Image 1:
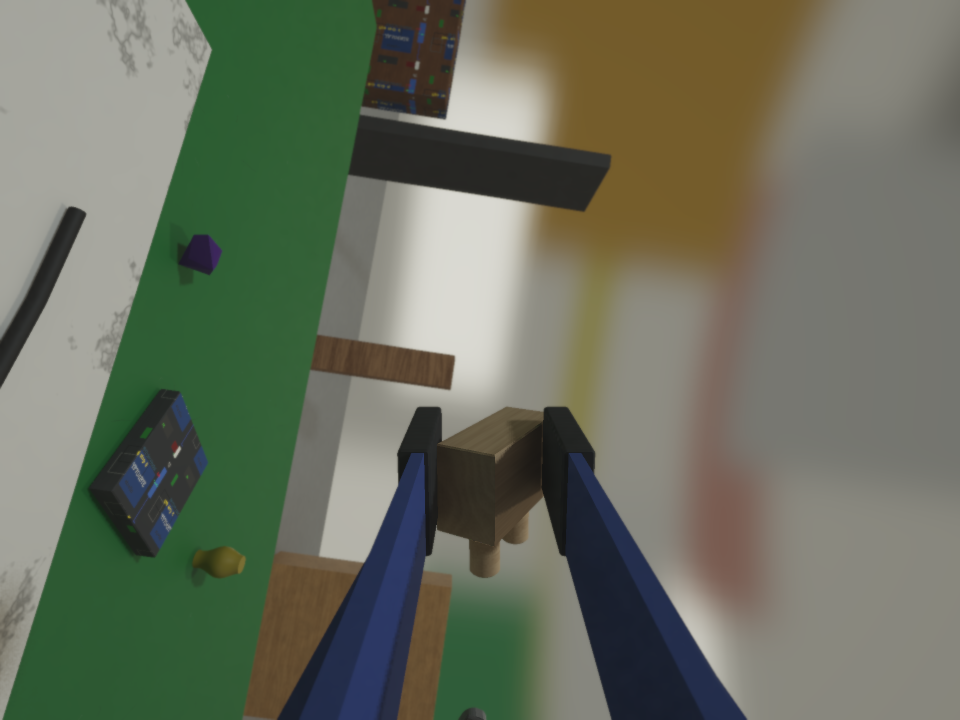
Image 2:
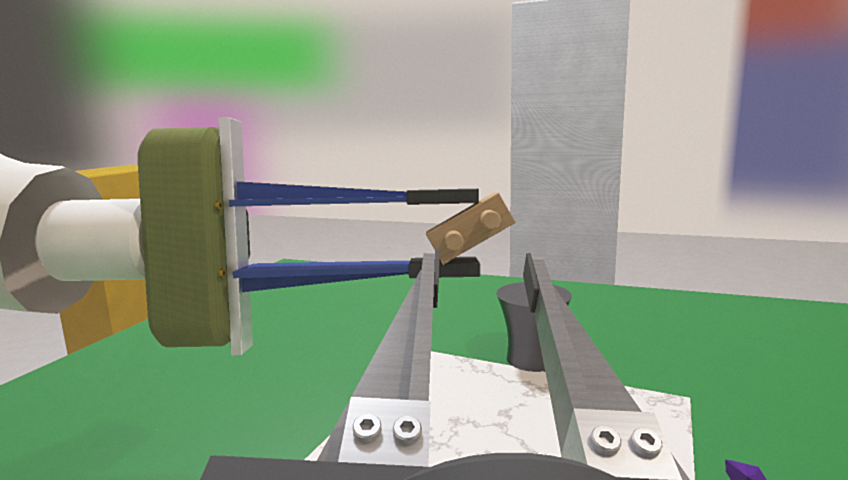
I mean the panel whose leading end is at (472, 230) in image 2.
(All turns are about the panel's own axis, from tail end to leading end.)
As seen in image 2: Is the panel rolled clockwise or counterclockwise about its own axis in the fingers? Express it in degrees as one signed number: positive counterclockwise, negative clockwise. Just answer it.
29
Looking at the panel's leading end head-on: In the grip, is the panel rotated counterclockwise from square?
yes
